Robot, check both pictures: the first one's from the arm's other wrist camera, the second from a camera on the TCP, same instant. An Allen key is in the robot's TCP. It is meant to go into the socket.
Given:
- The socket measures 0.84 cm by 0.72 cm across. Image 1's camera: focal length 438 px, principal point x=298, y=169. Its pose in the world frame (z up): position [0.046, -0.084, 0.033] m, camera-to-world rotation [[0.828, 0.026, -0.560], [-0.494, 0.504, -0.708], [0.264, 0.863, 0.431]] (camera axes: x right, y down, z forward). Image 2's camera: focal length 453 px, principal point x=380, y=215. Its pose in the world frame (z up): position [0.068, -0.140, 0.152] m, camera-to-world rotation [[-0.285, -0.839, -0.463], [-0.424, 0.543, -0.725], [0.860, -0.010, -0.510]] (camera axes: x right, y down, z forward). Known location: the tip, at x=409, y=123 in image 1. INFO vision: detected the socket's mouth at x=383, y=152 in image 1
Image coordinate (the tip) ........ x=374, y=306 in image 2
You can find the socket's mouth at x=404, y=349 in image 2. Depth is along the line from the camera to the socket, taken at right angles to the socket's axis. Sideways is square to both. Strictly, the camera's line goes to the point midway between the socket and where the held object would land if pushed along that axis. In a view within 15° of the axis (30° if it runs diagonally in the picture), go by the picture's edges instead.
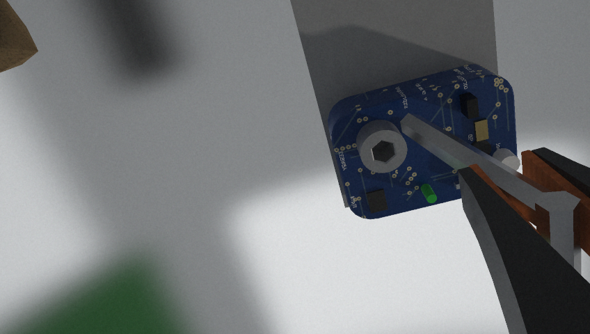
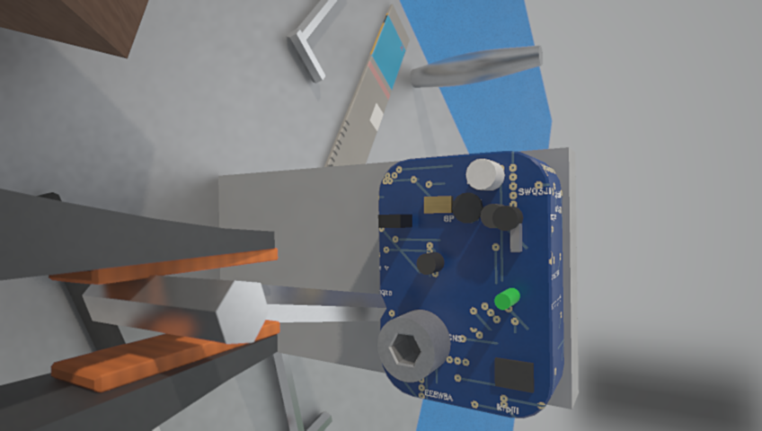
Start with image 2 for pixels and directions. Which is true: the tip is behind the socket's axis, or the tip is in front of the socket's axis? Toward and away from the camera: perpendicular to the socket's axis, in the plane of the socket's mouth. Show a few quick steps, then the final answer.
Image 2: tip at x=374, y=306, socket at x=404, y=349
Image 1: tip at x=409, y=123, socket at x=383, y=152
Let g be the gap along the axis, d the offset away from image 2's camera, and s the offset downward in image 2
s ≈ -12.6 mm
In image 2 it looks 1.6 mm out along the axis: 0.53 g + 0.84 d + 0.09 s = 1.6
In image 1 it looks -4.8 mm out along the axis: 0.45 g - 0.87 d + 0.22 s = -4.8
Solving: g = 0.8 mm, d = 2.7 mm
Answer: Behind
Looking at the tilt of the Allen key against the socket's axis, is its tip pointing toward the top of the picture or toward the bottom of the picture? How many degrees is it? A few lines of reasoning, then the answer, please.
Tip at x=374, y=306
50 mm back along its center line: x=214, y=301
If it were straight, that would be at x=211, y=364
The difference has a component of 55.7 px toward the top of the picture
At about 6.17 px/mm, that's 55.7 / 6.17 = 9.0 mm
Its rear end leans asin(9.0 / 50) = 10° that way, so its tip points toward the bottom of the picture
Answer: 10 degrees down
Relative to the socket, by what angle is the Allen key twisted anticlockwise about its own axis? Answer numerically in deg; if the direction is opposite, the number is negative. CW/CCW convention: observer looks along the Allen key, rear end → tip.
1
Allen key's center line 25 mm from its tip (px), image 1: x=450, y=148
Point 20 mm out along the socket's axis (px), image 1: x=397, y=179
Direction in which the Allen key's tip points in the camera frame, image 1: [-0.21, -0.38, 0.90]
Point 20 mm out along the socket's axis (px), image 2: x=360, y=375
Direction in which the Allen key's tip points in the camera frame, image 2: [0.51, 0.19, 0.84]
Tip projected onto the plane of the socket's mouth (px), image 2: x=376, y=306
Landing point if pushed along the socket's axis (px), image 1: x=409, y=122
